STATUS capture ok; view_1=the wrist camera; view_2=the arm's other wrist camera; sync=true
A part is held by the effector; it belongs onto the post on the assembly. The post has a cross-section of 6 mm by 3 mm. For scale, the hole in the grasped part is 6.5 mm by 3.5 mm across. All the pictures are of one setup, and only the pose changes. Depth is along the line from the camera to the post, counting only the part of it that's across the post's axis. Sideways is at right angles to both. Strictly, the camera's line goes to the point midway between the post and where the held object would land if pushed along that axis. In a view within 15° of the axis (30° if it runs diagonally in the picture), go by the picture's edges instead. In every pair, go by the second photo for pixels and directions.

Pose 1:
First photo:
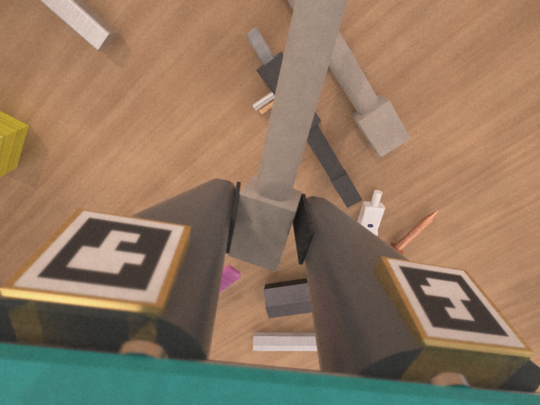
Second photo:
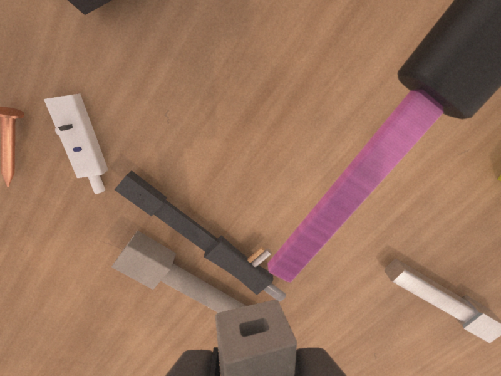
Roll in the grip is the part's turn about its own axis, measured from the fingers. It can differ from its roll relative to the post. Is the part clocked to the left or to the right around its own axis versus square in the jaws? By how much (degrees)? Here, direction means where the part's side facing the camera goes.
Right, 15 deg

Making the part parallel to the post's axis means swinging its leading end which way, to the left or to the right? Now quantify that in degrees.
Right, 28 deg

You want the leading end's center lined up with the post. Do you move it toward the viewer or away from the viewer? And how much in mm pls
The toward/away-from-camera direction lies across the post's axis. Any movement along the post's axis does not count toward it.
Away, 1 mm

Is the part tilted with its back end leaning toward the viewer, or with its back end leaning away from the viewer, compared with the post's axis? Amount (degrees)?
Away, 20 deg

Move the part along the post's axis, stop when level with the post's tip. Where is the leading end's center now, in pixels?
x=288, y=289

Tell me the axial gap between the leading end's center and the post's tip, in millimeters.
13 mm

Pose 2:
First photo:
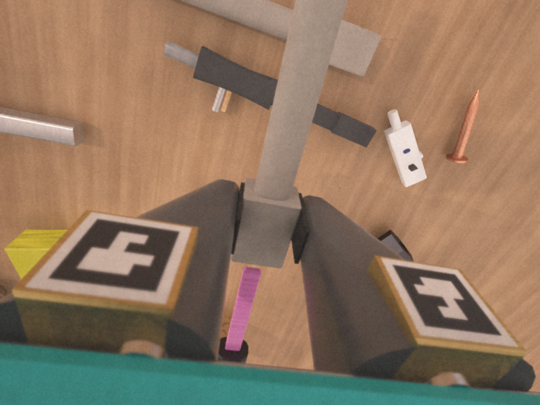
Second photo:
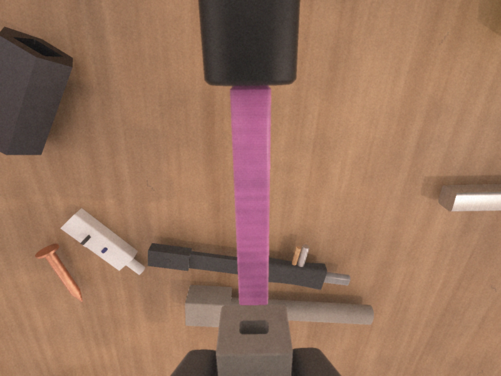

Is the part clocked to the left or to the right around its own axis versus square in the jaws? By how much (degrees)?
0 deg

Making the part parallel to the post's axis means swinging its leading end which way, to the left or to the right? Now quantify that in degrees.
0 deg

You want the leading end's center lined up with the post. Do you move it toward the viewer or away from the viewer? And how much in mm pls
0 mm

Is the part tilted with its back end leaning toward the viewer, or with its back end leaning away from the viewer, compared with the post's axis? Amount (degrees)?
0 deg

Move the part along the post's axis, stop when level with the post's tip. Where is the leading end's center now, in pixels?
x=253, y=301

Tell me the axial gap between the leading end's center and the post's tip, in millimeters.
8 mm

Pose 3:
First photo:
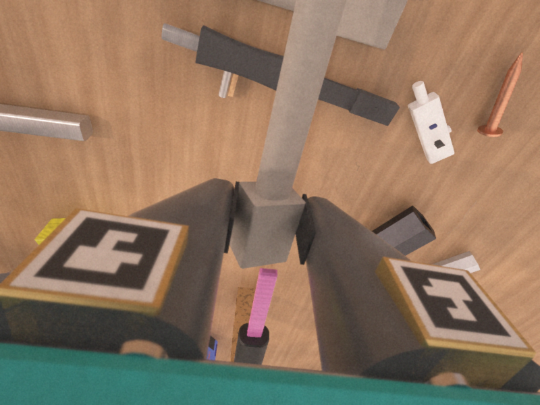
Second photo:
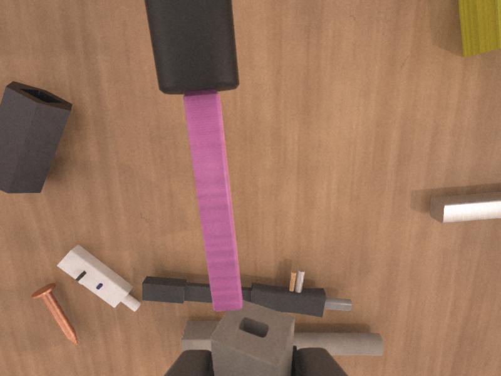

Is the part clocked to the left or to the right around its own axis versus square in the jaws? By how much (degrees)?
Left, 23 deg

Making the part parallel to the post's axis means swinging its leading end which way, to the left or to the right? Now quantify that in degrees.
Left, 3 deg

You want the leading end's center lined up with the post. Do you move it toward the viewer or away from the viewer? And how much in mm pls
Toward, 1 mm

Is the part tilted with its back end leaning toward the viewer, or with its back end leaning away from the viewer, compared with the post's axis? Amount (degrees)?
Away, 9 deg

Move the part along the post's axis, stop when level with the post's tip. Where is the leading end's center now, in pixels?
x=251, y=300

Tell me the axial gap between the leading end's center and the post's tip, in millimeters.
7 mm

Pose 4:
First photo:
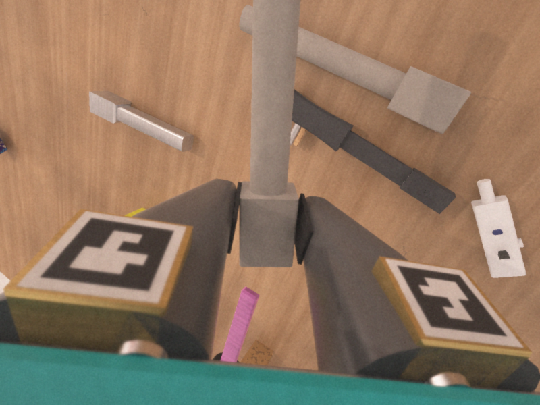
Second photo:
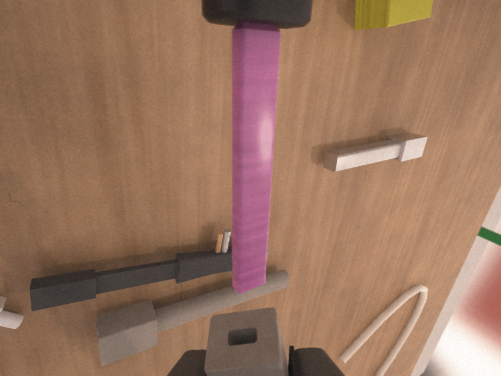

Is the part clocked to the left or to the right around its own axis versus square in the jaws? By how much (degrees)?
0 deg

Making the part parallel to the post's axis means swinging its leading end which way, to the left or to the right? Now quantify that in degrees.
Right, 12 deg

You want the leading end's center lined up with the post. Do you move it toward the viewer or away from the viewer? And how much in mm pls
Toward, 1 mm

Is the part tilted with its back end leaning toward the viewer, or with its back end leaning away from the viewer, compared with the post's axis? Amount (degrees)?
Away, 6 deg

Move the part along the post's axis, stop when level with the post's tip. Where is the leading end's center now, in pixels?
x=243, y=282

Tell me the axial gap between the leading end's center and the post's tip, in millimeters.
16 mm
